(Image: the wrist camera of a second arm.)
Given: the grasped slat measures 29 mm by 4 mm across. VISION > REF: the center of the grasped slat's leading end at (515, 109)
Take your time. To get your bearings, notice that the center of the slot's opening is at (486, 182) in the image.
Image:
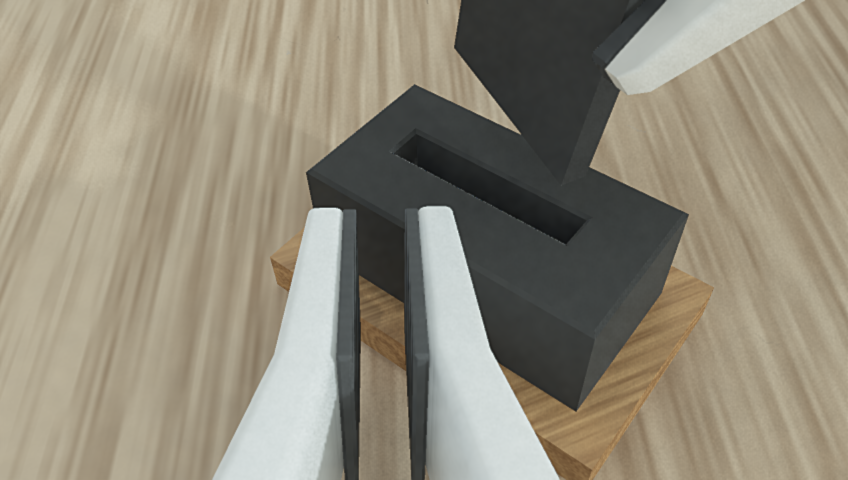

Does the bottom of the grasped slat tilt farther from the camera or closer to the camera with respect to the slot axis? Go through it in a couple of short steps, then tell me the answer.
Bottom at (515, 109)
10 mm back along its center line: (529, 55)
If it were straight, that would be at (520, 50)
The difference has a component of 3.8 px closer to the camera
At about 4.54 px/mm, that's 3.8 / 4.54 = 0.8 mm
Its back end leans asin(0.8 / 10) = 5° that way, so its bottom points farther from the camera
Final answer: farther
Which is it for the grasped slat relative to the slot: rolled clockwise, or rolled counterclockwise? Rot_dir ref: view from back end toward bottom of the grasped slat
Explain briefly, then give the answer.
Across its bottom, its midline runs from (503, 113) to (527, 105)
Matched to the slot, that would run from (507, 116) to (523, 101)
So it's rolled about 24° clockwise
Final answer: clockwise
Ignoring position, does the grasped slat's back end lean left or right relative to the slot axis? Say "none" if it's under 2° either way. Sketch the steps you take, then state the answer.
Bottom at (515, 109)
10 mm back along its center line: (529, 55)
If it were straight, that would be at (520, 50)
The difference has a component of 9.3 px right
At about 7.64 px/mm, that's 9.3 / 7.64 = 1.2 mm
Its back end leans asin(1.2 / 10) = 7° that way, so its bottom points left
Final answer: right
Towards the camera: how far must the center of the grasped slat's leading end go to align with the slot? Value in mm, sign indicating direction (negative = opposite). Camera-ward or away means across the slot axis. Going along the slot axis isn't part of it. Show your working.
Bottom at (515, 109), slot at (486, 182)
Gap along the axis ≈ 9.1 mm
Pushed straight in, it lands at (511, 156)
Its miss has a component of 28.1 px farther from the camera
Scale that way ≈ 4.69 px/mm
Offset = 28.1 / 4.69 = 6.0 mm
Final answer: 6.0
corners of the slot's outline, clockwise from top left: (393, 150), (416, 131), (587, 217), (566, 242)
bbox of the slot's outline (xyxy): [393, 131, 587, 242]
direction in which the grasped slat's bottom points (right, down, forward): [-0.09, 0.57, 0.81]
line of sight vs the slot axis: 45°
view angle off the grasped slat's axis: 46°
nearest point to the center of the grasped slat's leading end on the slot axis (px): (488, 136)
